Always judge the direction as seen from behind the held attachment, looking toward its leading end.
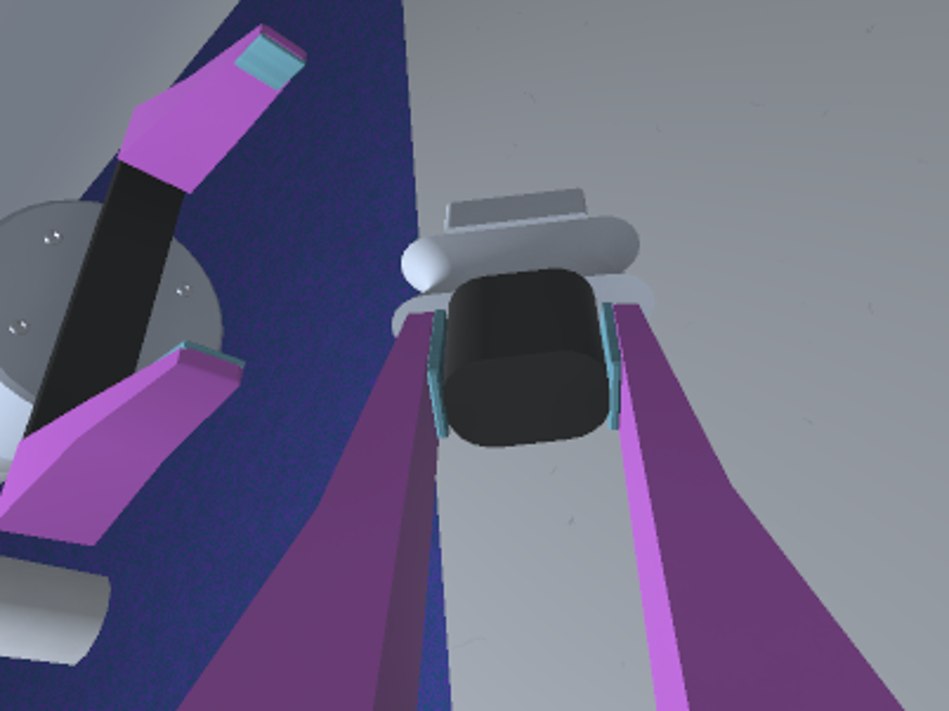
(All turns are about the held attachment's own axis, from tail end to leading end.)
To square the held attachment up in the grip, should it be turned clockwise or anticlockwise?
clockwise
